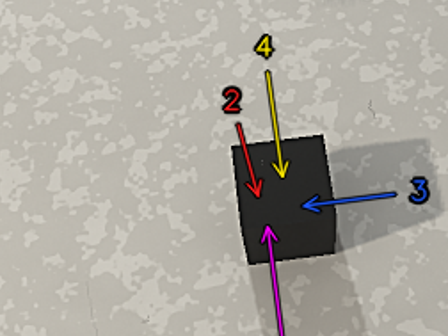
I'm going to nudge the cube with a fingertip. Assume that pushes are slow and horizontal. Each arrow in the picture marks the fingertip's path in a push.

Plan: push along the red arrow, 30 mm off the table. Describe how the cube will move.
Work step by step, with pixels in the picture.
The push goes from (238, 124) to (257, 195).
In the picture, it goes mostly down.
The center of mass is at (284, 201). Projected to the push's height, it's at (283, 191).
The push's line passes left of the center of mass.
Pushing down, left of the center of mass, turns it counterclockwise.
Answer: It slides, and turns counterclockwise by about 30° (seen from above).
